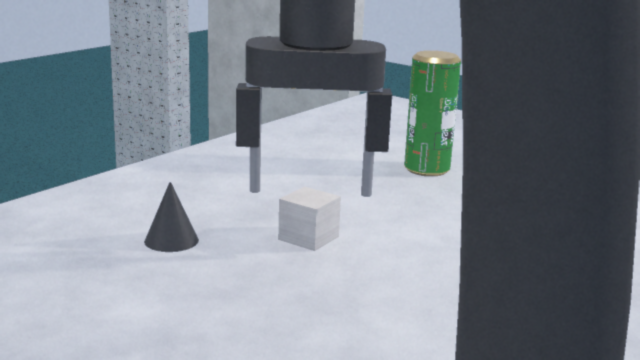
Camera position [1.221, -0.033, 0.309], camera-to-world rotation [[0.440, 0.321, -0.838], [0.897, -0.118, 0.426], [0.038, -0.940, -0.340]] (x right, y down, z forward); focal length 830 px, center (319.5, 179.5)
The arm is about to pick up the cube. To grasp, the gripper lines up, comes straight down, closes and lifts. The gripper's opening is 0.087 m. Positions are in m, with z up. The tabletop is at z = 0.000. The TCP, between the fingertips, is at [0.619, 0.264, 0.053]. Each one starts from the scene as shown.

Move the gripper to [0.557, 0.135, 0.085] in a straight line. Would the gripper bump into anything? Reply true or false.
false

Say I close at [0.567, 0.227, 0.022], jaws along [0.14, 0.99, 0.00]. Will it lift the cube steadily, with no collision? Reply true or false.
false

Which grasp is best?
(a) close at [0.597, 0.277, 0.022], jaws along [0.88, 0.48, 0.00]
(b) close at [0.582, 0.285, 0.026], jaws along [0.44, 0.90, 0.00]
(a)
